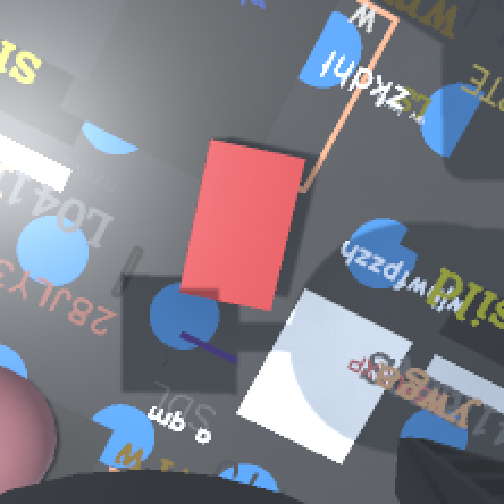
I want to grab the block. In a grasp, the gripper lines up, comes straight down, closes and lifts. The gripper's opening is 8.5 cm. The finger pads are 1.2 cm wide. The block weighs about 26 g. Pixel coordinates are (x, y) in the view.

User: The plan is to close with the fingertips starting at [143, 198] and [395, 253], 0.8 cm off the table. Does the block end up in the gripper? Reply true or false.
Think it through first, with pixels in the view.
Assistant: Way in: clear.
The fingers overlap it by 1.2 cm from their tips.
Width at the pads: 2.9 cm
Once gripped, the pads press on it head-on.
Weight: about 26 g
Center of mass: [239, 222], 0.1 cm horizontally from the middle of where it's gripped
The pads can hold that.
Answer: true
